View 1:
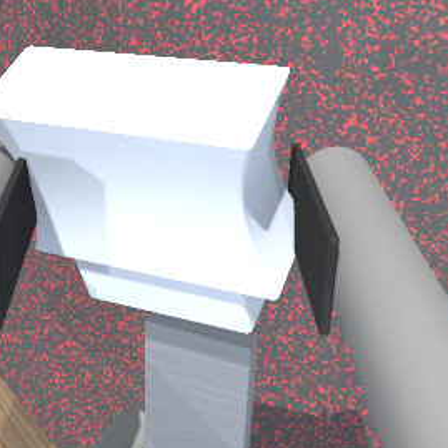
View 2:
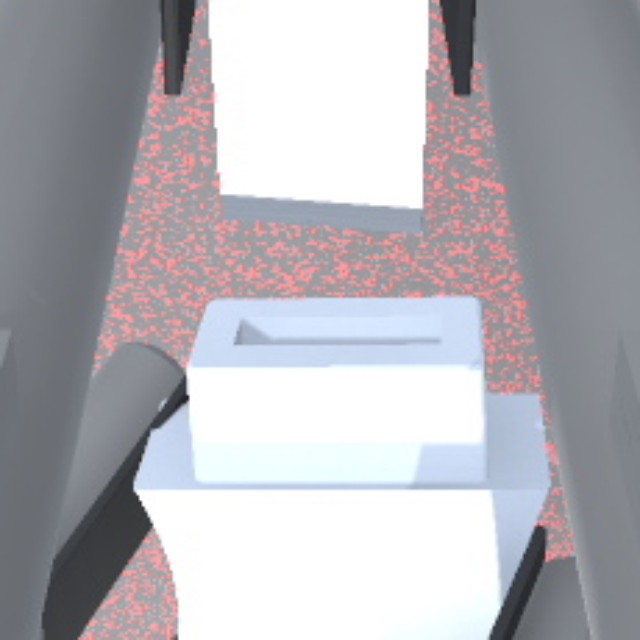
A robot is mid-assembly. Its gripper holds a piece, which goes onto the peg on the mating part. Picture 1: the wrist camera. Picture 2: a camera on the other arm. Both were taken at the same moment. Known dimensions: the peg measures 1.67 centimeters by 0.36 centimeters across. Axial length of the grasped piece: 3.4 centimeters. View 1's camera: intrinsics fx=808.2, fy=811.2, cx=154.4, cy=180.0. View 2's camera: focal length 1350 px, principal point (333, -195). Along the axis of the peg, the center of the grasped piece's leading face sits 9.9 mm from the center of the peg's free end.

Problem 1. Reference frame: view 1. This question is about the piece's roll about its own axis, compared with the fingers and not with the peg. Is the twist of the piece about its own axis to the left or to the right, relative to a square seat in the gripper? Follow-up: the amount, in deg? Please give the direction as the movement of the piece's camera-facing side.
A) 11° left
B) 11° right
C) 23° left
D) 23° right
C
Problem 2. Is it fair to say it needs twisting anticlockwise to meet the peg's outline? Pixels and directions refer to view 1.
Yes
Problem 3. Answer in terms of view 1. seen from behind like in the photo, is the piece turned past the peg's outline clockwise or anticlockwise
clockwise
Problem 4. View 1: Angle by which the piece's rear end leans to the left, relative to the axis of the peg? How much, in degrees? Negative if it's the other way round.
12
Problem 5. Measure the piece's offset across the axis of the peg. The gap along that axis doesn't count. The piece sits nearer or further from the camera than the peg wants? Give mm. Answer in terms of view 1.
Nearer, 3.3 mm.
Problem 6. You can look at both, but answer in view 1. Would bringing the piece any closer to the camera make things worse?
Yes
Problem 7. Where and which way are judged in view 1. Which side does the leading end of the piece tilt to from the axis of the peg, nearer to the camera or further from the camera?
further
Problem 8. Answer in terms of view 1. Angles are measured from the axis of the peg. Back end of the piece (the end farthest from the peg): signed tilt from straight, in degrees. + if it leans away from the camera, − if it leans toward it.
-18°
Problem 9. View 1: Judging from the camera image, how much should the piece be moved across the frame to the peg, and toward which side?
3.0 mm toward the right
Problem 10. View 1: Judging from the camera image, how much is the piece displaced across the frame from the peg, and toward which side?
3.0 mm toward the left
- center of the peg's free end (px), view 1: (201, 327)
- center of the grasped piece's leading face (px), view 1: (181, 283)
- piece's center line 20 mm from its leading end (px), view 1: (151, 181)
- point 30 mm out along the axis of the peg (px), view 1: (209, 142)
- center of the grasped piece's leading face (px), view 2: (338, 330)
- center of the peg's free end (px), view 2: (322, 210)
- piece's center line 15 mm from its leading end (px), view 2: (347, 489)
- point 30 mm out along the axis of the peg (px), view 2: (325, 436)
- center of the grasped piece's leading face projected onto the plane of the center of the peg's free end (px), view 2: (337, 249)
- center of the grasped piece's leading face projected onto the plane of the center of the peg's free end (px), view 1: (180, 340)
